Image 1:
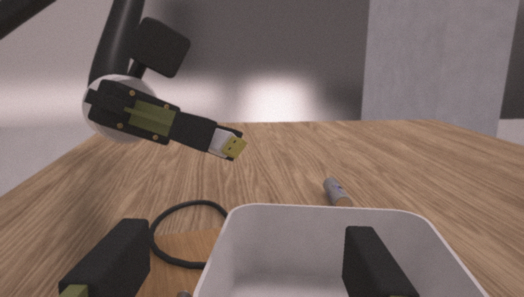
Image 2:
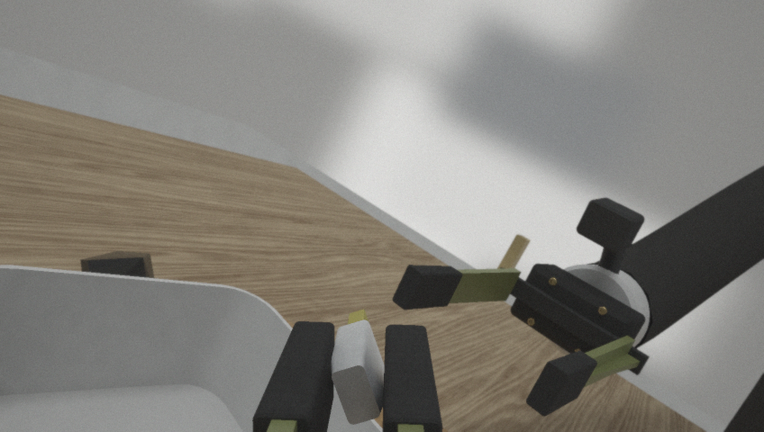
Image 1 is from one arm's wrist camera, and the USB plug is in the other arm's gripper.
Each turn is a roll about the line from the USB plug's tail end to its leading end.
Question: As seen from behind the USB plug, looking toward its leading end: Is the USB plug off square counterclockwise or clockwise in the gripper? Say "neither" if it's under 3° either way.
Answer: counterclockwise
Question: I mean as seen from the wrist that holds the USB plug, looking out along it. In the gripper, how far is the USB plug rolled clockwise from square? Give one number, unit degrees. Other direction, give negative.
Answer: -20
